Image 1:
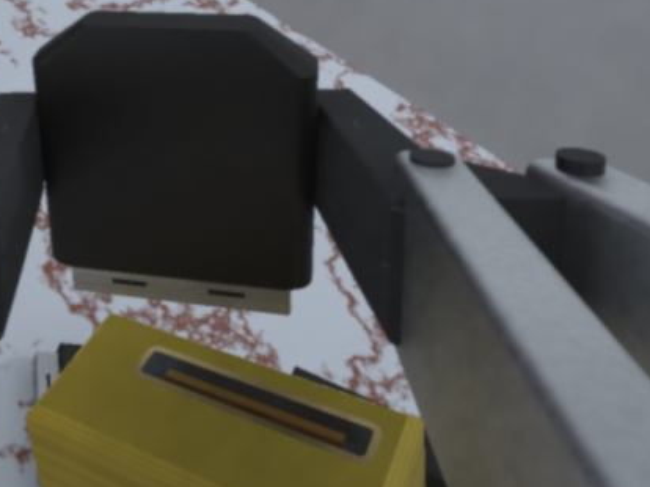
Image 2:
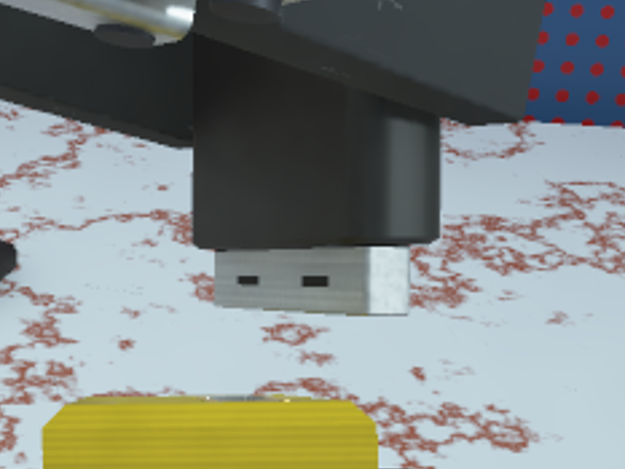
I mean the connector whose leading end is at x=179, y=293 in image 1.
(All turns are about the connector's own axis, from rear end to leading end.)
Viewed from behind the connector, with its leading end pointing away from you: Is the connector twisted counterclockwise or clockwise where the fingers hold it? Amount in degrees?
Clockwise, 11.4°
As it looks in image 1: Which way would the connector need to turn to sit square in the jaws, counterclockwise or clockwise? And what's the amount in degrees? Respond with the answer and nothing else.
Counterclockwise, 11.4°
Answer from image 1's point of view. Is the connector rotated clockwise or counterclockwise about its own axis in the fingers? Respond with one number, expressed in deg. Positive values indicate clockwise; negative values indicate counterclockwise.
11.4
